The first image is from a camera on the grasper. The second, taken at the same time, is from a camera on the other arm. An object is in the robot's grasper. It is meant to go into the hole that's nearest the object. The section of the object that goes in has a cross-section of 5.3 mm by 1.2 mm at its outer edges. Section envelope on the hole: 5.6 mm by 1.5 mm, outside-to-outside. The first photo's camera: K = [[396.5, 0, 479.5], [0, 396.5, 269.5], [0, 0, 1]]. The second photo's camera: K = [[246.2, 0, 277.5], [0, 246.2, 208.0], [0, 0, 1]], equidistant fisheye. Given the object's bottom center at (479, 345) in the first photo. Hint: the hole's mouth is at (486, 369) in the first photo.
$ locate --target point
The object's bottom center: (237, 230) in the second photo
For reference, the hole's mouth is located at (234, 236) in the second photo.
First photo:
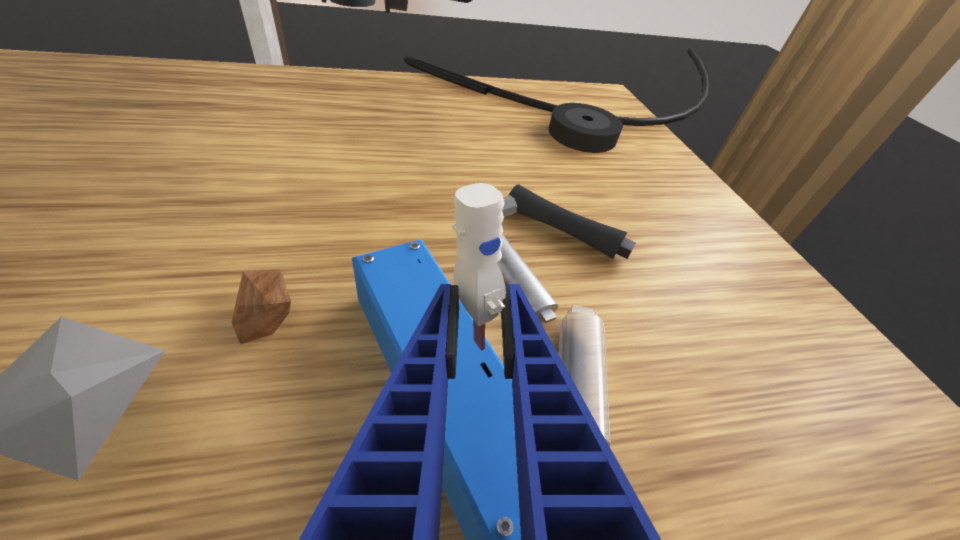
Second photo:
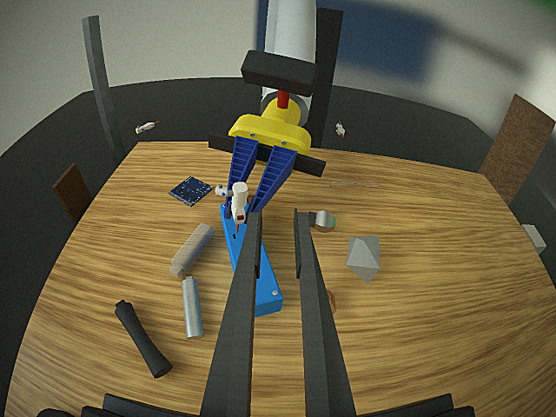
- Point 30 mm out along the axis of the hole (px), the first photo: (500, 316)
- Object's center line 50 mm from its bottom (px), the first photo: (478, 214)
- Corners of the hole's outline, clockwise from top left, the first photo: (480, 364), (484, 362), (492, 375), (488, 377)
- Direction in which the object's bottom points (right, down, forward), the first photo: [0.00, 0.76, 0.65]
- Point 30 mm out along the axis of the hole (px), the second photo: (232, 213)
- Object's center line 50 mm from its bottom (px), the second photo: (239, 192)
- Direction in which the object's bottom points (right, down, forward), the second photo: [-0.17, 0.63, 0.76]
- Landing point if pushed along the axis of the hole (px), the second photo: (237, 238)
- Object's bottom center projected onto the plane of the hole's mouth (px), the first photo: (475, 364)
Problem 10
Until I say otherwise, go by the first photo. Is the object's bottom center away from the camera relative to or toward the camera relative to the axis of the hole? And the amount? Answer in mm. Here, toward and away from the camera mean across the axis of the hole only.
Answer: Away, 1 mm
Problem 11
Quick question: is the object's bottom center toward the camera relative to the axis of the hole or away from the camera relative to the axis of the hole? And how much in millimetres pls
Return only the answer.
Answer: Away, 1 mm
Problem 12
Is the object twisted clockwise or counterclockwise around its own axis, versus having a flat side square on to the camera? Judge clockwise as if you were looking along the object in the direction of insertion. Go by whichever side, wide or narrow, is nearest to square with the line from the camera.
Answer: Counterclockwise
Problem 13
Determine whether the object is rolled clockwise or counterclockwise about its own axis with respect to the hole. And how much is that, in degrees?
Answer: Counterclockwise, 1°
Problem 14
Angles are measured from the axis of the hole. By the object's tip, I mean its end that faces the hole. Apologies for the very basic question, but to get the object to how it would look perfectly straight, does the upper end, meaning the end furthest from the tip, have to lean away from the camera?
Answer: No
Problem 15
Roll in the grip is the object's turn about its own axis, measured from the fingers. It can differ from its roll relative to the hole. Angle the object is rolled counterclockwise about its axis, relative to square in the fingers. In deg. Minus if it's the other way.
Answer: 31
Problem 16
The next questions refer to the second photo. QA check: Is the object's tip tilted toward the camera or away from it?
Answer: The tip is tilted 7° away from the camera.
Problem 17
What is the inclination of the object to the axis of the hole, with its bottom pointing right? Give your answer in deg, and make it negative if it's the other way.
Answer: -5
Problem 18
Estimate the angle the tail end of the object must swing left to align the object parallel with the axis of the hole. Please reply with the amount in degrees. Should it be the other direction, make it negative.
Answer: 5
